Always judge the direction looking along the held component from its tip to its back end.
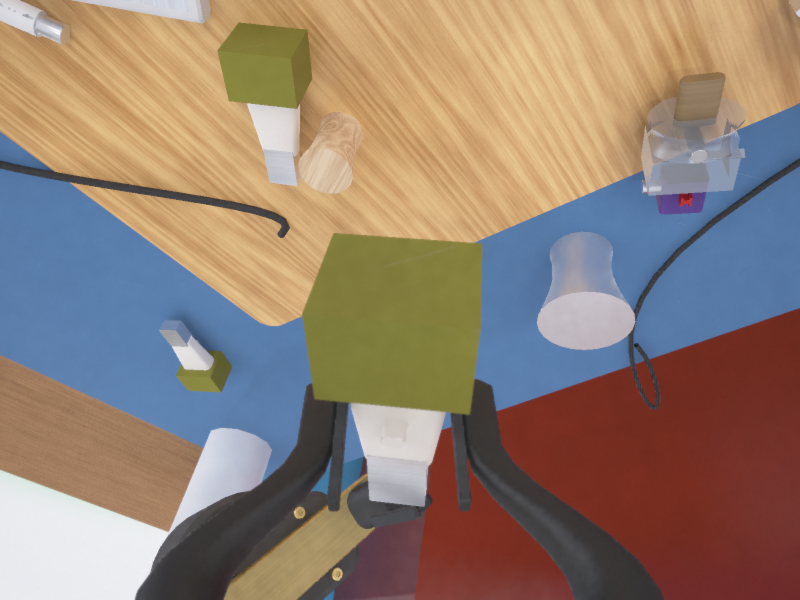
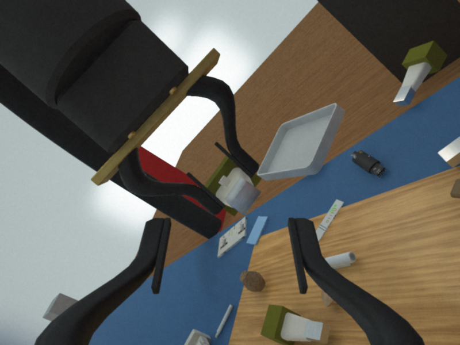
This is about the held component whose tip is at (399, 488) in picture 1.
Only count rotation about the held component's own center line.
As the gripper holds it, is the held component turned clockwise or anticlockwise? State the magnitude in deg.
7° anticlockwise
